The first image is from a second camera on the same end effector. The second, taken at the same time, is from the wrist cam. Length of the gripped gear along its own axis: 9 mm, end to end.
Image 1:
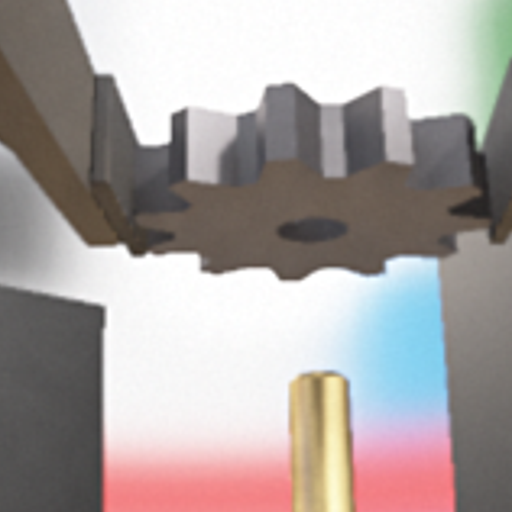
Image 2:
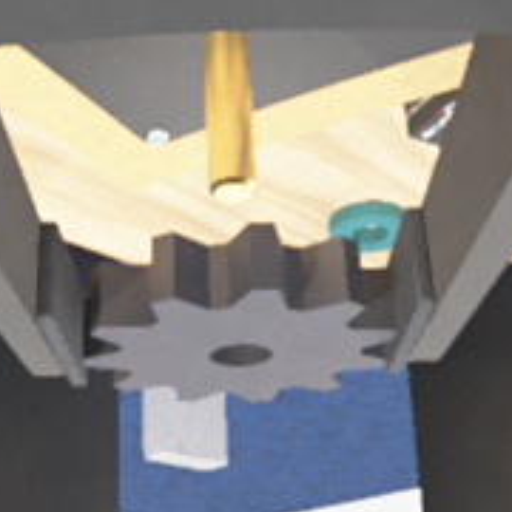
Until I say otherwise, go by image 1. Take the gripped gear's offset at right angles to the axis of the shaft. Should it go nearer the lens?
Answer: No
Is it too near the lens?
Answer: Yes
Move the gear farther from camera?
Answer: Yes
